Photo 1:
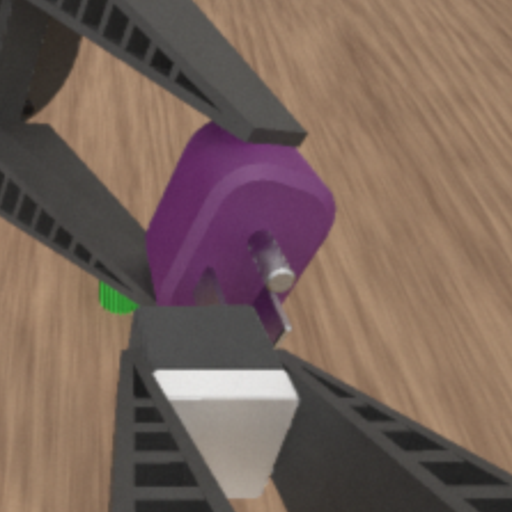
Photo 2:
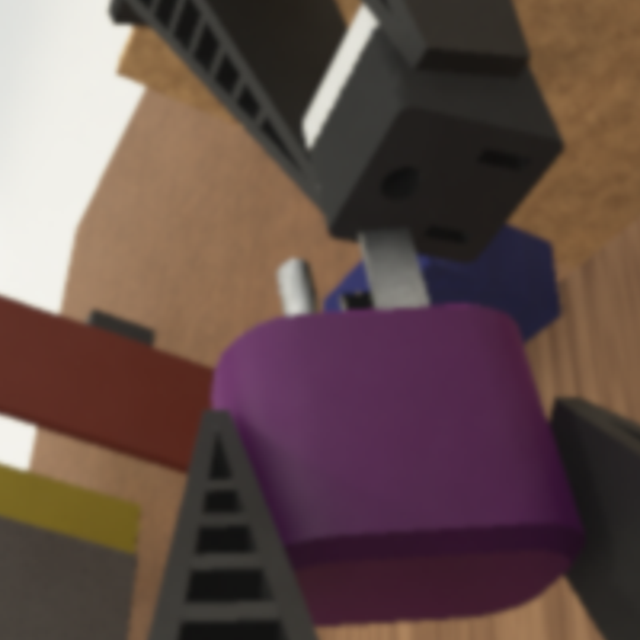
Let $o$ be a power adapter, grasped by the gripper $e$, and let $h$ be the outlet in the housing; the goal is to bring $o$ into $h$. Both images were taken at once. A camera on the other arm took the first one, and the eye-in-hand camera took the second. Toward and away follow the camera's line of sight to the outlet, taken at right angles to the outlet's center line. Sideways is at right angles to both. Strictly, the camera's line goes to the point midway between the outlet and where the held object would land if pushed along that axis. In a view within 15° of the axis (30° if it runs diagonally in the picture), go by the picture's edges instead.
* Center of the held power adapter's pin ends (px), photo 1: (263, 309)
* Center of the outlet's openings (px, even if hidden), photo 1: (183, 359)
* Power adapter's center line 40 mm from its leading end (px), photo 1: (222, 216)
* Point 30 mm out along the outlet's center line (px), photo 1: (155, 274)
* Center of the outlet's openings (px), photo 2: (441, 192)
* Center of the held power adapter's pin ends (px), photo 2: (335, 265)
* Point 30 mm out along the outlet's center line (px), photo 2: (498, 366)
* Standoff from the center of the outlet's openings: 2.5 mm
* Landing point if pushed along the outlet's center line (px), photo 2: (332, 253)
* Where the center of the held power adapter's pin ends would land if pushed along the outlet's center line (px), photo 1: (267, 317)
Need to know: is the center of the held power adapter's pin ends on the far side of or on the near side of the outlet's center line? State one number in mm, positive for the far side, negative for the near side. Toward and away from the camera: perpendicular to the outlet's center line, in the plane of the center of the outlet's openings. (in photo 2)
4.2
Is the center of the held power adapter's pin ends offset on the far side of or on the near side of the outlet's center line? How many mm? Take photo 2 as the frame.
Far side, 4.2 mm
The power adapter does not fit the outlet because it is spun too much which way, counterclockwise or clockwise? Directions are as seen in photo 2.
counterclockwise
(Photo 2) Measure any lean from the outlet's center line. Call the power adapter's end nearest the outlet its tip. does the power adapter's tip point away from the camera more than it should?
no
